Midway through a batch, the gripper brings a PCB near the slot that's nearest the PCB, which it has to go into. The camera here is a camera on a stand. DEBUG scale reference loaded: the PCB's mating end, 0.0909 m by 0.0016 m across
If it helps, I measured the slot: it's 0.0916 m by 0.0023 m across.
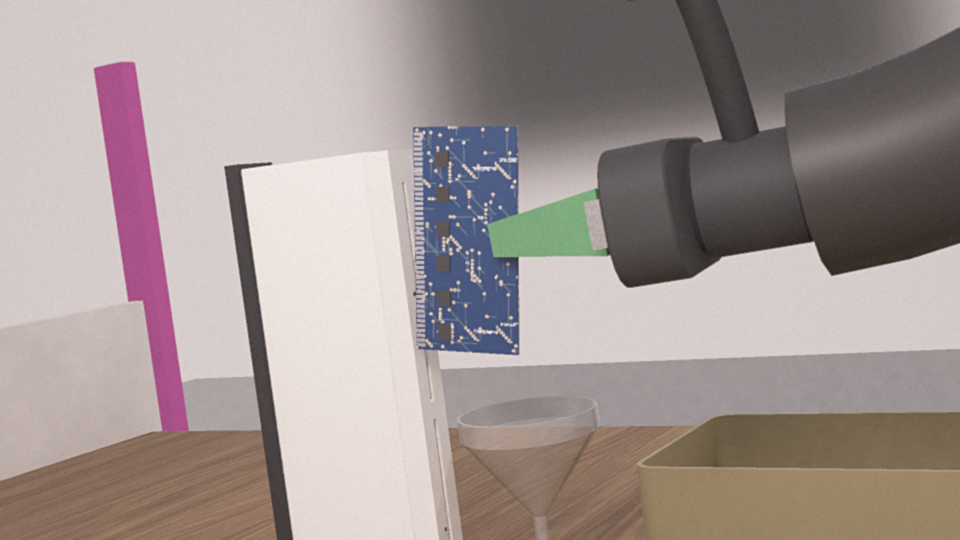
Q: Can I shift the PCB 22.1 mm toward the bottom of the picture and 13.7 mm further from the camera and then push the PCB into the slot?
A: No. Swing the PCB's back end 7 degrees toward the top of the picture, pivoting on its leading end. Then make that move, and guide it straight in.
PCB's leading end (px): (415, 239)
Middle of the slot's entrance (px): (418, 292)
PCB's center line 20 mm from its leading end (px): (460, 240)
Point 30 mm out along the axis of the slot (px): (484, 286)
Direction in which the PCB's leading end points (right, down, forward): [-0.93, -0.03, 0.37]
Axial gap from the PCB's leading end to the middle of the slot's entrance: 7.2 mm
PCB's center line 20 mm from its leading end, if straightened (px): (460, 233)
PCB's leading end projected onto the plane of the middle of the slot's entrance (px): (399, 240)
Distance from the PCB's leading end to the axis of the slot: 26.0 mm
